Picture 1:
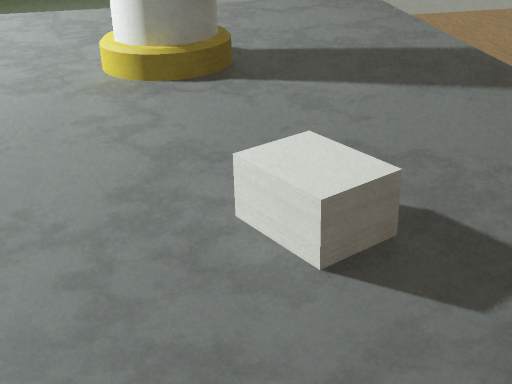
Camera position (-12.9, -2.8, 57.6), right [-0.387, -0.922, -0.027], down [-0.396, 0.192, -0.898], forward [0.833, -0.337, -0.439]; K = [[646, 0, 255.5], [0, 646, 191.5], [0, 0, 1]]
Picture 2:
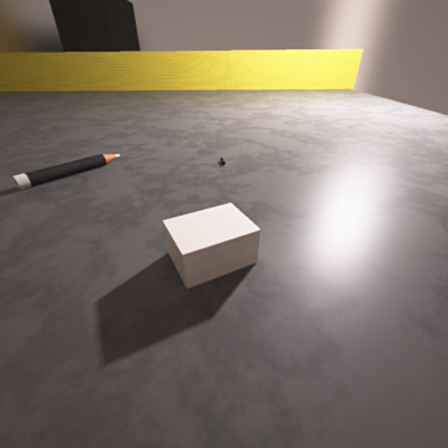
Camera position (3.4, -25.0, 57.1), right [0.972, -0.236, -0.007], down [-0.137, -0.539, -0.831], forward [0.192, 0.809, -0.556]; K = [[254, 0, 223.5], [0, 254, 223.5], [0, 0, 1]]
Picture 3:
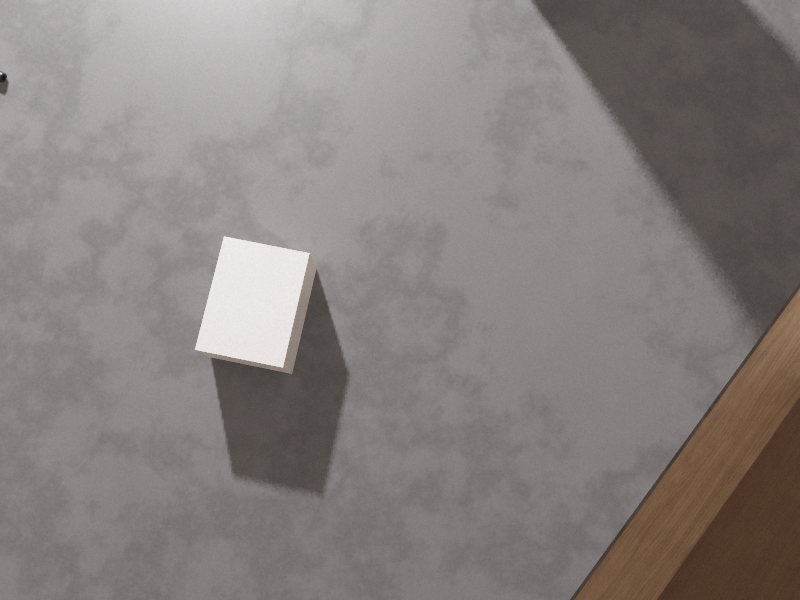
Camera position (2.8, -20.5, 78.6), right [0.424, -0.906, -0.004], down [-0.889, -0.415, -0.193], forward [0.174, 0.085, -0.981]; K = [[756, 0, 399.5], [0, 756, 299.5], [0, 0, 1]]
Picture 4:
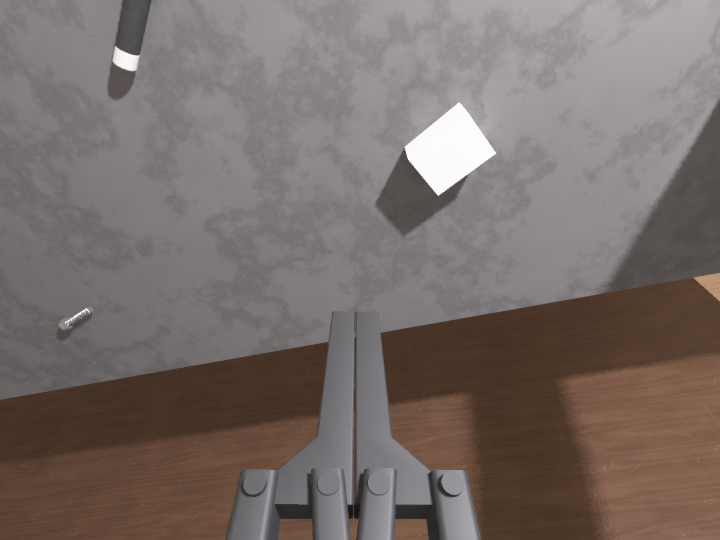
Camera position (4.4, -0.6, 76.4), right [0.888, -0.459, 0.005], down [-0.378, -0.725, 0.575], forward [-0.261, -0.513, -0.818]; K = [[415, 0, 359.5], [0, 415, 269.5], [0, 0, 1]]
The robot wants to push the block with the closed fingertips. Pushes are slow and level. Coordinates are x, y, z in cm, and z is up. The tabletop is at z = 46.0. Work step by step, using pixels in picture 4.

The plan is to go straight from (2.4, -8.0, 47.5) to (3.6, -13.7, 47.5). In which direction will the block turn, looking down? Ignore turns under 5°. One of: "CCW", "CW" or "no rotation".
Center of mass: (448, 150)
Path: (381, 114) to (429, 177)
Looking along the push, its line passes 2.2 cm right of the center of mass.
Pushing on the right turns it counterclockwise.
Answer: CCW
